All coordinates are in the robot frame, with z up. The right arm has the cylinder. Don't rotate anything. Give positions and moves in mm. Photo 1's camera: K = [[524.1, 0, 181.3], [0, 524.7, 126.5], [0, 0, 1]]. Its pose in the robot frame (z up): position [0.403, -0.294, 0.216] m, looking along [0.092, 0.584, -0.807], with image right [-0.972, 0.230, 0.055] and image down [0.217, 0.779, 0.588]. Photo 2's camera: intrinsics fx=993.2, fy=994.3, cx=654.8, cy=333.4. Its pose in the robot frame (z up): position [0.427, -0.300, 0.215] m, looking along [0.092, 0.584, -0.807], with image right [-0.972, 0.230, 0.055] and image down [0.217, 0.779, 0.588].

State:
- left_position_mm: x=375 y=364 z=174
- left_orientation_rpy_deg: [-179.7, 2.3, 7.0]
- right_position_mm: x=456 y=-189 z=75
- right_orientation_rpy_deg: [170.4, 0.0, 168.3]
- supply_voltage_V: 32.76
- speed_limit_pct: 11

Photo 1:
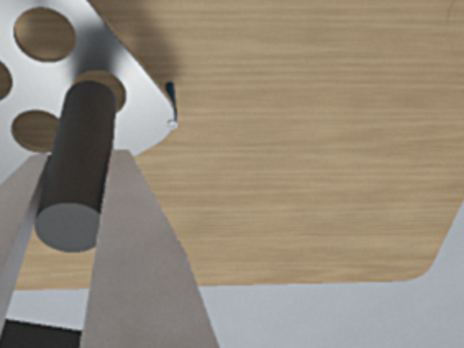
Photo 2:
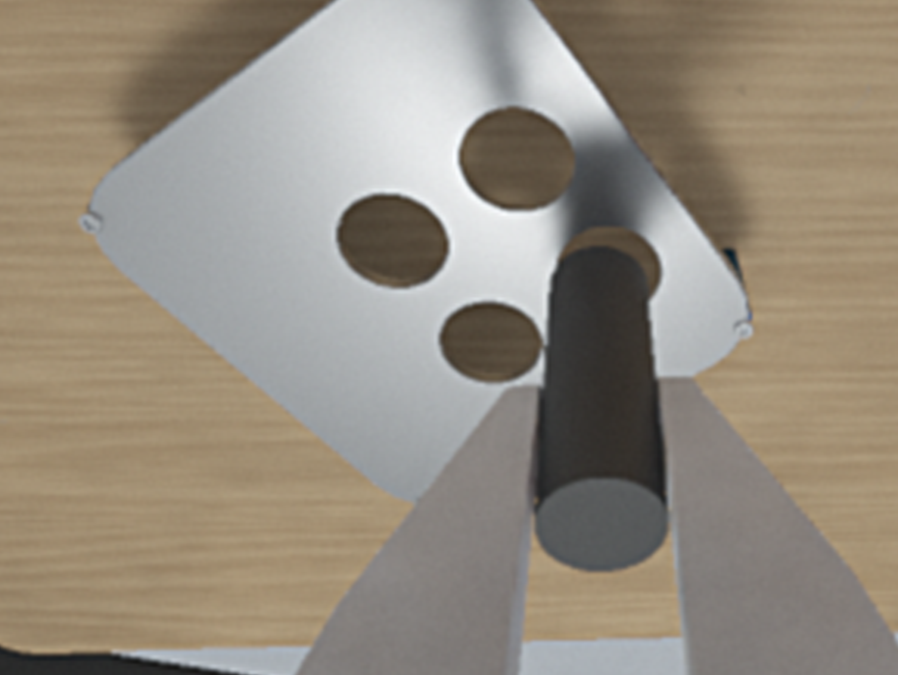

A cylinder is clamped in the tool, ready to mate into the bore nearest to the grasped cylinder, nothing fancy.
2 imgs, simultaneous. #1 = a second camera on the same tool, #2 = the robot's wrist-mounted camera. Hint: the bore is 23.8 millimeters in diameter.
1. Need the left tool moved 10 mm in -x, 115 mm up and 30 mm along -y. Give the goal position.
x=365 y=334 z=289
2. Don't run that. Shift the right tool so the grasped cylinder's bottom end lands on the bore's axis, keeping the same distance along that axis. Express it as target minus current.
x=-2 y=3 z=0
